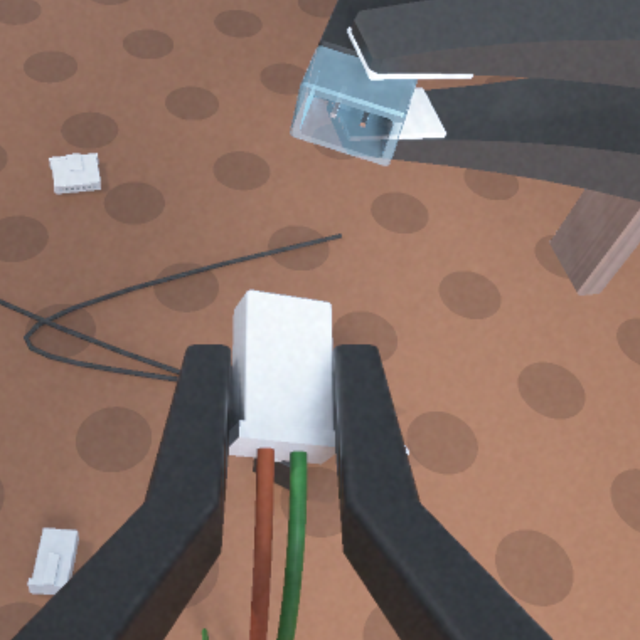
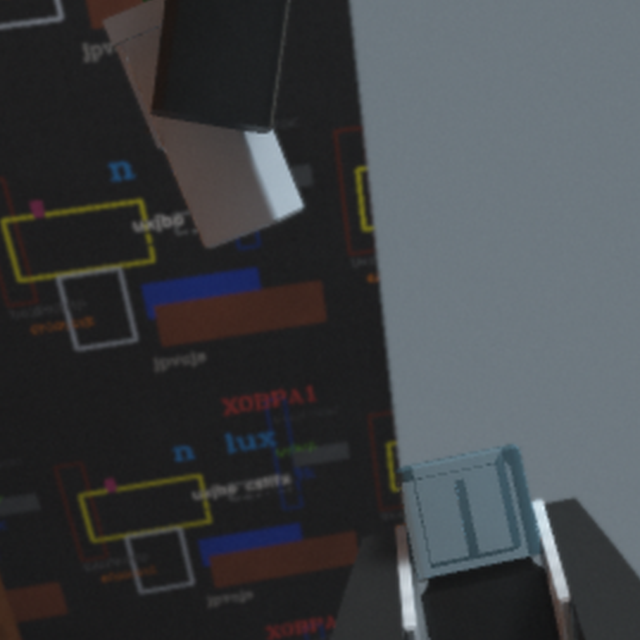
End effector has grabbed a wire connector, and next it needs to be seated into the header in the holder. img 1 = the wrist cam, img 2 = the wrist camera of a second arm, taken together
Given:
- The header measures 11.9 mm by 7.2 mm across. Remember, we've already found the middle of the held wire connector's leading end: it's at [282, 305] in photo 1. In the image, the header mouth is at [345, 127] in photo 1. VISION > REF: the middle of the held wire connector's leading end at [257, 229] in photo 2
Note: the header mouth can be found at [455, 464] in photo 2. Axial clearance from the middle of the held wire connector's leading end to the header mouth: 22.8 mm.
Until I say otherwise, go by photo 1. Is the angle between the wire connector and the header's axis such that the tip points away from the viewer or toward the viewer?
toward
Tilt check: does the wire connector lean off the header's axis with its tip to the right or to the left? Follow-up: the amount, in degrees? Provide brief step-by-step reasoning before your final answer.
Tip at [282, 305]
10 mm back along its center line: [282, 377]
If it were straight, that would be at [259, 366]
The difference has a component of 25.0 px to the right
At about 8.1 px/mm, that's 25.0 / 8.1 = 3.1 mm
Its tail end leans asin(3.1 / 10) = 18° that way, so its tip points to the left
=> left, 18°
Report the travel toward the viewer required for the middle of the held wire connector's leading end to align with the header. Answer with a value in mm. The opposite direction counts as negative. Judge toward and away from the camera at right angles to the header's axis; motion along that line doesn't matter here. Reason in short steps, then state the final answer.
Photo 1: tip at [282, 305], header at [345, 127]
Photo 2: tip at [257, 229], header at [455, 464]
Let g be the gap along the axis, d the offset away from photo 1's camera, and s the offset to the right in photo 1
s ≈ 0.3 mm
In photo 1 it looks 24.2 mm out along the axis: 0.65 g + 0.76 d = 24.2
In photo 2 it looks 22.7 mm out along the axis: 1.0 g + 0.09 s = 22.7
Solving: g = 22.7 mm, d = 12.5 mm
=> 12.5
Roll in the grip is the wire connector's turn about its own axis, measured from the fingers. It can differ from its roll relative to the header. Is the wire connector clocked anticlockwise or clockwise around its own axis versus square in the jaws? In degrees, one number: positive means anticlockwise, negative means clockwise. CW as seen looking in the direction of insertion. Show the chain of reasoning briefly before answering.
Across its tip, its midline runs from [240, 299] to [323, 312]
Square in the fingers, that would run from [238, 305] to [326, 305]
So it's rolled about 19° clockwise
=> -19
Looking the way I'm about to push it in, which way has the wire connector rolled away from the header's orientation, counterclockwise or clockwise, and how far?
Clockwise, 12°.
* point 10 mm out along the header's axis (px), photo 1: [327, 175]
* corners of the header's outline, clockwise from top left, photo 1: [308, 93], [394, 120], [381, 159], [298, 133]
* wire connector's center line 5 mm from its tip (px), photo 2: [234, 172]
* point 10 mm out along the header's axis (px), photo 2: [430, 346]
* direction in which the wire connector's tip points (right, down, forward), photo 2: [0.36, 0.92, 0.18]
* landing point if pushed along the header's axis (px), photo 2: [309, 495]
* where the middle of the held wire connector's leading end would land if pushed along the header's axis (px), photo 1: [325, 188]
